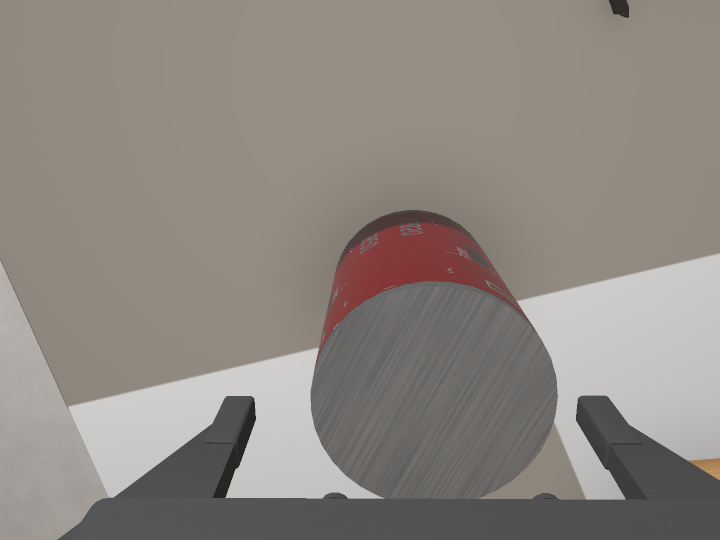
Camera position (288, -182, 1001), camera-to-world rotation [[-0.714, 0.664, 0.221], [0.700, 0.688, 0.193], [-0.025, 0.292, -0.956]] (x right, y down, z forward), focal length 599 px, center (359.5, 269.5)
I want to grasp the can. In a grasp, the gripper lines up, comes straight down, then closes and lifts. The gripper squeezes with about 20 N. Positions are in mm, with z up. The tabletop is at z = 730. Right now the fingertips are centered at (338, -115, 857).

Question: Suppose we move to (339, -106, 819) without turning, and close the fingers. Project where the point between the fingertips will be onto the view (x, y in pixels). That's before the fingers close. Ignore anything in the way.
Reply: (424, 369)

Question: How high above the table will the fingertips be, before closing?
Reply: 89 mm

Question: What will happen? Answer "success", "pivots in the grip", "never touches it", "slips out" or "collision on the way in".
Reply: success

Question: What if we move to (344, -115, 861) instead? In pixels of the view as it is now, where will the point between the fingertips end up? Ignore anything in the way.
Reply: (398, 430)

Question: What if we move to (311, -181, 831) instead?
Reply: (319, 149)

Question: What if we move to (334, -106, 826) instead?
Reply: (438, 370)

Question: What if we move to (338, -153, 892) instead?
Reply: (299, 376)

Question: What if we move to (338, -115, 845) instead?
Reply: (412, 387)

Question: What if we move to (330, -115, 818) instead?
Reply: (424, 331)

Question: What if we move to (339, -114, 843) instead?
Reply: (411, 388)

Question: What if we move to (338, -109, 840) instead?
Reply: (426, 392)
